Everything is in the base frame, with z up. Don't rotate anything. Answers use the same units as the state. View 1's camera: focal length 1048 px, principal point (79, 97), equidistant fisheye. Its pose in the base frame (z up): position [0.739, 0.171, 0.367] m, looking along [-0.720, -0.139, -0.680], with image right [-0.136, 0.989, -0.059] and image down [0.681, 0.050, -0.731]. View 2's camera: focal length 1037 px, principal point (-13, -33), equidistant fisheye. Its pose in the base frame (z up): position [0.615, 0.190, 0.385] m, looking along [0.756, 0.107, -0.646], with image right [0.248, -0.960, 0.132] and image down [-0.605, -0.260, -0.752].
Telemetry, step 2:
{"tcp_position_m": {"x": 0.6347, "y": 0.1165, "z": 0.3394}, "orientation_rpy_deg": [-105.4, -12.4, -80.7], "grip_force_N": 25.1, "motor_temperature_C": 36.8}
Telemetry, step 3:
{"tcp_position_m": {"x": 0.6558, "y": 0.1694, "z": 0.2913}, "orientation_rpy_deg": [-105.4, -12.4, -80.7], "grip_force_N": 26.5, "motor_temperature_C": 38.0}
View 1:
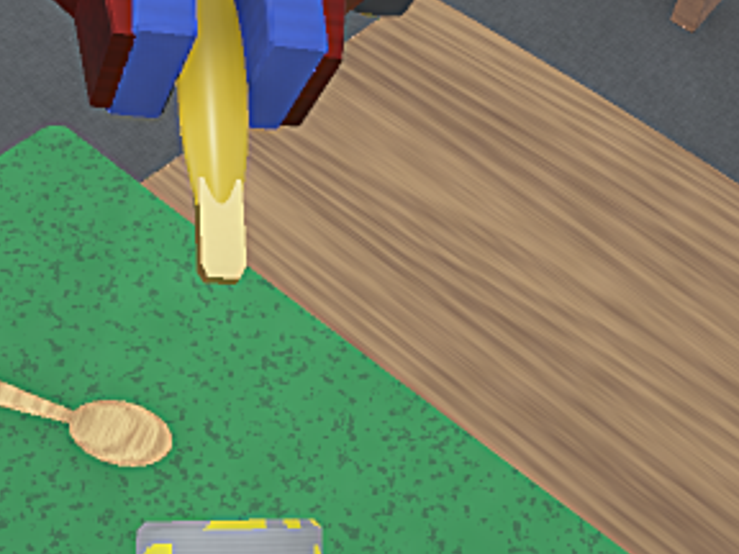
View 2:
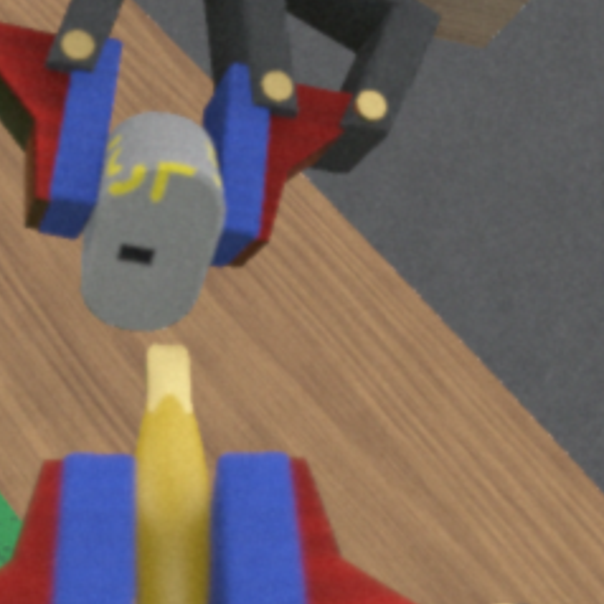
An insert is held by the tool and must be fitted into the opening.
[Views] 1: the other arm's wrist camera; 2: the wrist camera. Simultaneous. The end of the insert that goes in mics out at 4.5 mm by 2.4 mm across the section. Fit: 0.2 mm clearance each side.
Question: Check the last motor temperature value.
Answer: 38.0 C
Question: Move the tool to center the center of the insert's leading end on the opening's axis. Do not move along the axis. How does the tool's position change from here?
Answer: {"x": -0.0012, "y": 0.0022, "z": -0.0023}
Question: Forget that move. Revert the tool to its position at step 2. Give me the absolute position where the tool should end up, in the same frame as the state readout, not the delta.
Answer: {"x": 0.6347, "y": 0.1165, "z": 0.3394}
